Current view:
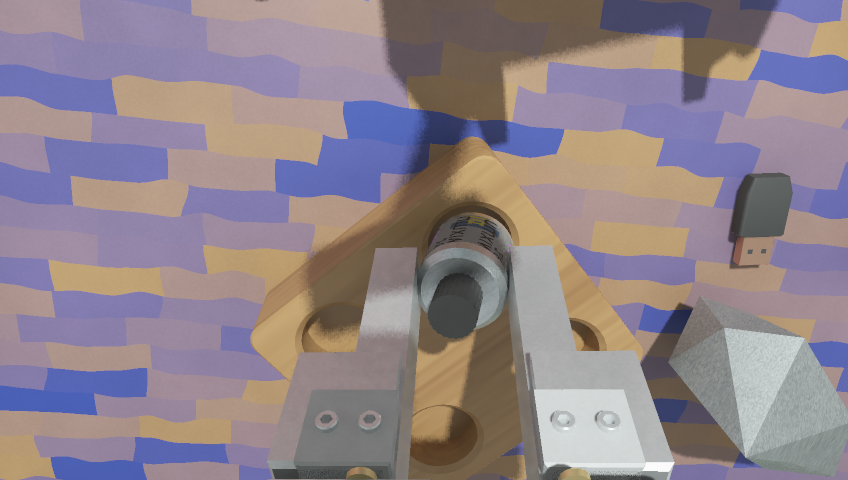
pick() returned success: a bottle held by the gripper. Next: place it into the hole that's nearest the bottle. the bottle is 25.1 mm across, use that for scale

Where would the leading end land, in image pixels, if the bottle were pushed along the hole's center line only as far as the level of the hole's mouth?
(472, 242)
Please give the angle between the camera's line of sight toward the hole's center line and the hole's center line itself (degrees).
24
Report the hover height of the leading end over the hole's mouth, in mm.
4.2
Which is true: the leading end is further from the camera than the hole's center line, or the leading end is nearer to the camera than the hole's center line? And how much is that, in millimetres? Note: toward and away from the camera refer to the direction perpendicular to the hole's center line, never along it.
1.7 mm nearer
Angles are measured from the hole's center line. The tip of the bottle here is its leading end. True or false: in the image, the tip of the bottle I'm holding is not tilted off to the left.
True
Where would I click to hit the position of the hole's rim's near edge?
(457, 210)
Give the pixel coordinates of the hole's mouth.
(470, 248)
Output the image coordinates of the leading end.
(474, 247)
